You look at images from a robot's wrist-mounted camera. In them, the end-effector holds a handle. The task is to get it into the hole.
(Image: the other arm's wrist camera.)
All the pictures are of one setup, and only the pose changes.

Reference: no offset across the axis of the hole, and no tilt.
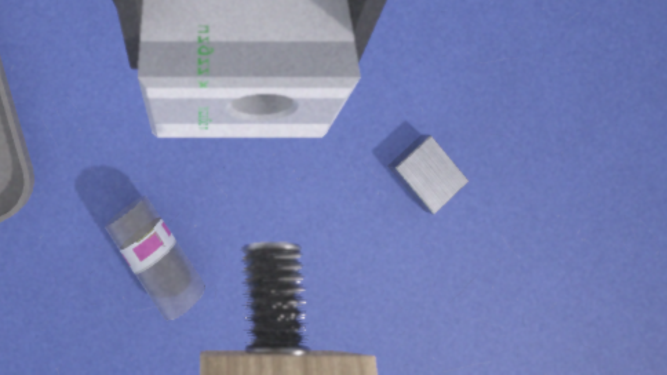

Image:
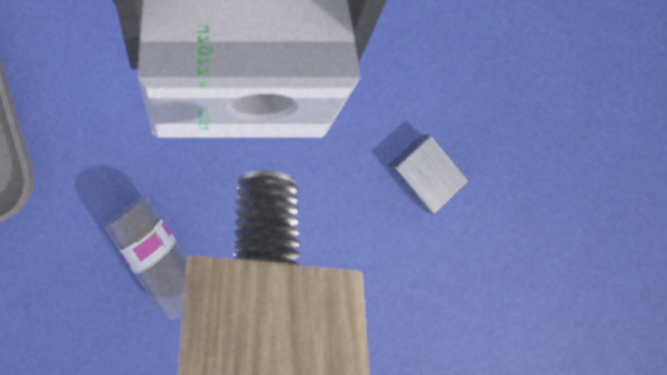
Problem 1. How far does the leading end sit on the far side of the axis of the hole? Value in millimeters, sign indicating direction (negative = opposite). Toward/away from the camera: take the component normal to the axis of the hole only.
-4.8
